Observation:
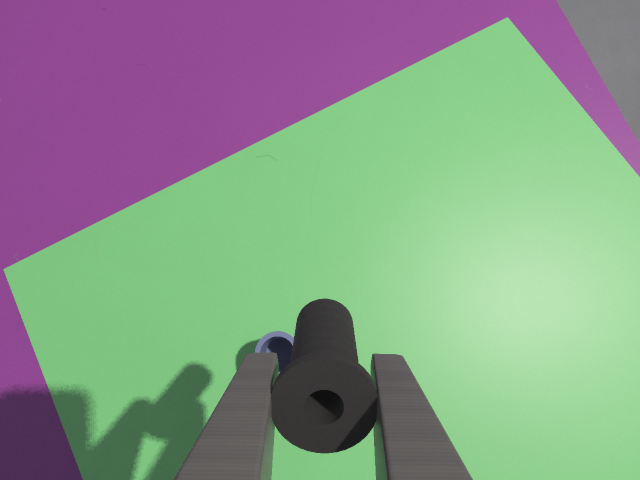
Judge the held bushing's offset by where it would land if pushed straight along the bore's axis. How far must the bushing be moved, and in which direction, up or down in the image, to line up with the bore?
5.8 mm down
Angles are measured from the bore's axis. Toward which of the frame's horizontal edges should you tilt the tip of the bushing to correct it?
Toward the bottom edge
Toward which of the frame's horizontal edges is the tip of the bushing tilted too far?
Toward the top edge
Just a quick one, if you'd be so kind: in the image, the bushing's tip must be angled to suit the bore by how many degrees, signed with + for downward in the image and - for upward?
+30°
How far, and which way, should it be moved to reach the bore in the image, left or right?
18.3 mm left
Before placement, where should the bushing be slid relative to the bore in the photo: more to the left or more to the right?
It should be slid more to the left.
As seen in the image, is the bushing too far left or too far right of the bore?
Too far right
